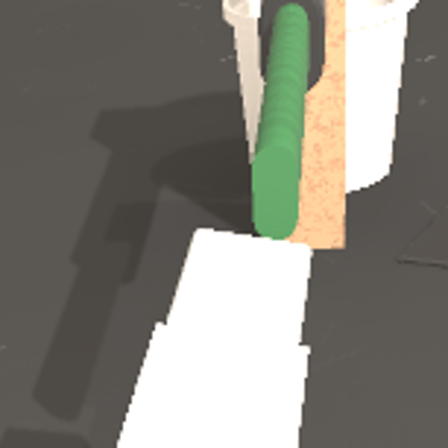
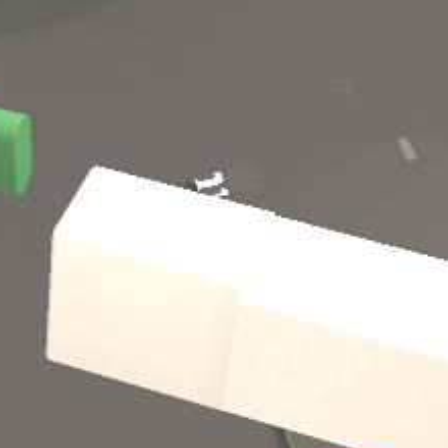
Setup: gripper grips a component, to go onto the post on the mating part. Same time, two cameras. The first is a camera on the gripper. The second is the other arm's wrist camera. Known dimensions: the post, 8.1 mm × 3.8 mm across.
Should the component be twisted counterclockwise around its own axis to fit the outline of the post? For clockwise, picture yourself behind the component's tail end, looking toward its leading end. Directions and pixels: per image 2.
yes
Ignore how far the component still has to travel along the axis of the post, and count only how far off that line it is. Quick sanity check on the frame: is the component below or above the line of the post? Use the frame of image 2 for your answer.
Below
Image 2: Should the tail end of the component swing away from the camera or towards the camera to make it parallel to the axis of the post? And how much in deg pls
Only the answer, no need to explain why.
1° away
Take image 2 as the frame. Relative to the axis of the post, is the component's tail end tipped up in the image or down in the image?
down
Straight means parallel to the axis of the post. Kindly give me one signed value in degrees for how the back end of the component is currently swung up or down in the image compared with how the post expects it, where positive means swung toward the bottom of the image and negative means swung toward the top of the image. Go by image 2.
+2°
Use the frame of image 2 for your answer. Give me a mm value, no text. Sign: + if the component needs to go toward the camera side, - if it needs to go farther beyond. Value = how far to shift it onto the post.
4.7
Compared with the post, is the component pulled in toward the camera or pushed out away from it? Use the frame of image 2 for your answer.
Pushed out
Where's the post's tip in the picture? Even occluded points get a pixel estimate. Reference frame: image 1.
[275, 194]
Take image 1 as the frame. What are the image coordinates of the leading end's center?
[241, 315]
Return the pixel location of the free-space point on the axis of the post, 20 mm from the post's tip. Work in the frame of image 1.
[264, 294]
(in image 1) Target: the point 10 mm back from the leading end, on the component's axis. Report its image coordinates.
[229, 369]
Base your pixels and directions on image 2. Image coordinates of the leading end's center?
[69, 262]
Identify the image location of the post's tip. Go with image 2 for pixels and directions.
[23, 155]
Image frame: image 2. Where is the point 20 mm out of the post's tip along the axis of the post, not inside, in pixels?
[259, 210]
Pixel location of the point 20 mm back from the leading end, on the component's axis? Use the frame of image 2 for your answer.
[299, 326]
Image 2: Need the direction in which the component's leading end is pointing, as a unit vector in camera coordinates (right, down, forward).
[-0.94, -0.24, 0.25]
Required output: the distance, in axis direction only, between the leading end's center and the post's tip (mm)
4.8
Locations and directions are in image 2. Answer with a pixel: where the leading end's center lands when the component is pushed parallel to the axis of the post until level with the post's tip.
[15, 249]
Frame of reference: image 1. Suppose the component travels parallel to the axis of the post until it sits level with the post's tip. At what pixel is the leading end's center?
[244, 291]
